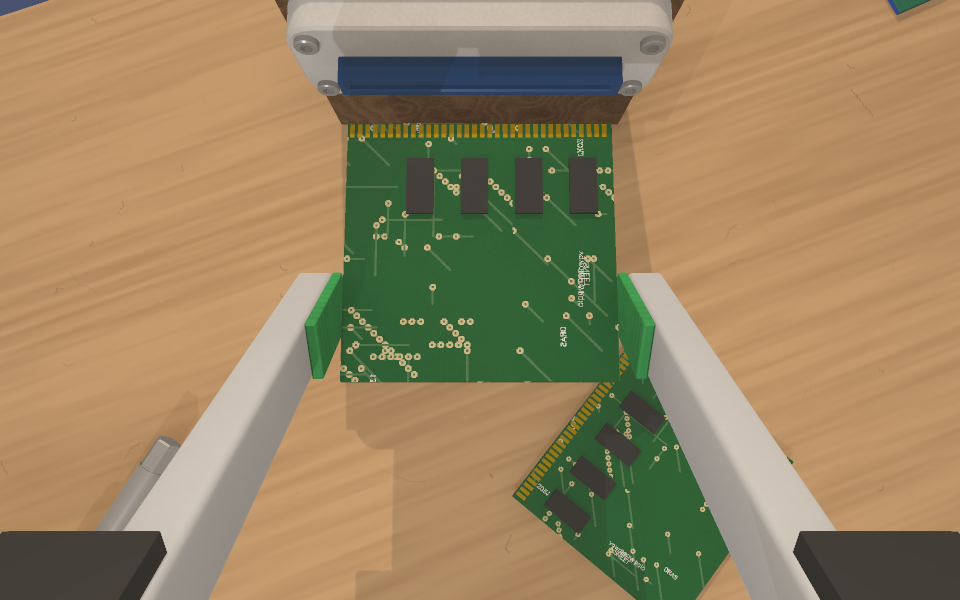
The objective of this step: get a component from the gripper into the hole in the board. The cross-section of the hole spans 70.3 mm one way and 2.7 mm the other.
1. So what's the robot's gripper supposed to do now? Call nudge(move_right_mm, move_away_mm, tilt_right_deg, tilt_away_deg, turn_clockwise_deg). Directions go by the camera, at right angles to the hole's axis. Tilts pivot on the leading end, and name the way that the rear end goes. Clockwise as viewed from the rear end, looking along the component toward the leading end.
nudge(0.1, 0.1, 0, 0, 0)
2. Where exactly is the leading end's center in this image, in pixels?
(479, 124)
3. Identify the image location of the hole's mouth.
(480, 88)
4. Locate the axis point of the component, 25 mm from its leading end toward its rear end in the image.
(479, 216)
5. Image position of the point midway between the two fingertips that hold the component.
(479, 297)
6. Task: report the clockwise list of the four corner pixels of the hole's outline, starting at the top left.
(348, 85), (611, 85), (609, 90), (350, 90)
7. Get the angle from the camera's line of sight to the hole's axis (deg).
62
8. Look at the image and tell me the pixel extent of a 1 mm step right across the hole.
3.8
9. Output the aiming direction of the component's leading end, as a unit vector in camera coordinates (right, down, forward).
[0.00, -0.99, 0.14]
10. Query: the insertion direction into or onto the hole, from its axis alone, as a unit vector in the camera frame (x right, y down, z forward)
[0.00, -0.99, 0.14]
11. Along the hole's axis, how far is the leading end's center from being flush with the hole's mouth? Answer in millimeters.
10 mm
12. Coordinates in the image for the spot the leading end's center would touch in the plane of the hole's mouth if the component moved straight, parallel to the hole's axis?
(479, 88)
